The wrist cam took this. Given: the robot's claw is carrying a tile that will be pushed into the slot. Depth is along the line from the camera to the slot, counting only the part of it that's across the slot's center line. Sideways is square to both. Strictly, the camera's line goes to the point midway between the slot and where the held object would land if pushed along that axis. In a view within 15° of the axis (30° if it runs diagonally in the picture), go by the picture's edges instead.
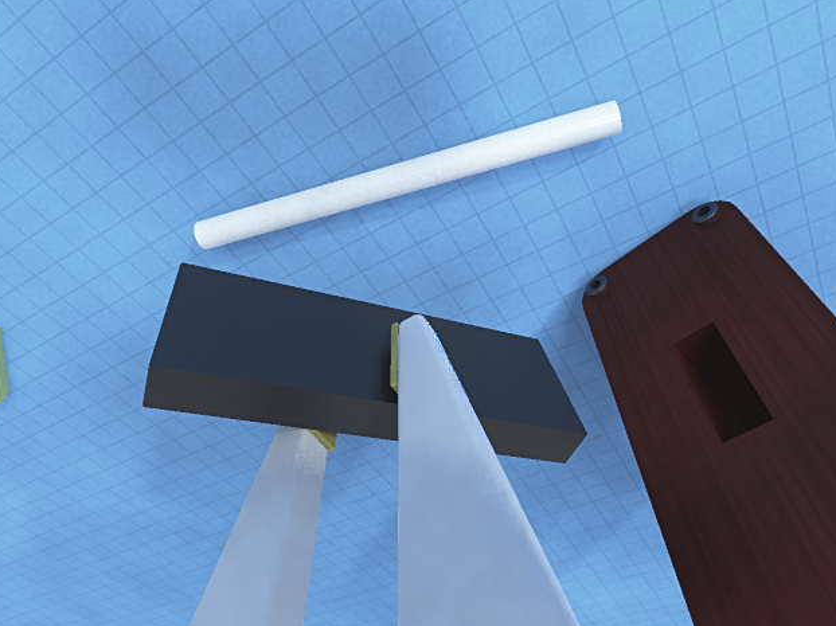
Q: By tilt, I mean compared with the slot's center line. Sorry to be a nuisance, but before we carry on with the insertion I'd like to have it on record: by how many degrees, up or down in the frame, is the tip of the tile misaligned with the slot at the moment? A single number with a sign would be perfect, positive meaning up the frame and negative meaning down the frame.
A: +24.6°

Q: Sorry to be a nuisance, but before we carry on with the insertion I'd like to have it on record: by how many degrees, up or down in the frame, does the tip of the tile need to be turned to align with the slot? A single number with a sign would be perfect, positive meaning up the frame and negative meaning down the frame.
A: -24.6°

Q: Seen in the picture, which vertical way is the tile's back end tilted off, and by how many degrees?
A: Down, 24.6°

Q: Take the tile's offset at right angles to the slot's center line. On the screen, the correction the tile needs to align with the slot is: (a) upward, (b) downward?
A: (a) upward

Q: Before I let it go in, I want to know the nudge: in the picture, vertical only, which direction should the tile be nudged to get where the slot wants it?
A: Up

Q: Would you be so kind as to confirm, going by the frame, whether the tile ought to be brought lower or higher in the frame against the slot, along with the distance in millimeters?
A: Higher, 21 mm

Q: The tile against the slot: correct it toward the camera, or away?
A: toward the camera

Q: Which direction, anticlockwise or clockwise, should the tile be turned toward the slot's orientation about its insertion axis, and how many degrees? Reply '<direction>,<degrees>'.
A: clockwise,6.8

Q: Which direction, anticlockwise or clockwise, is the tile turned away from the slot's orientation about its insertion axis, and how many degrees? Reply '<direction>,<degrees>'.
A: anticlockwise,6.8
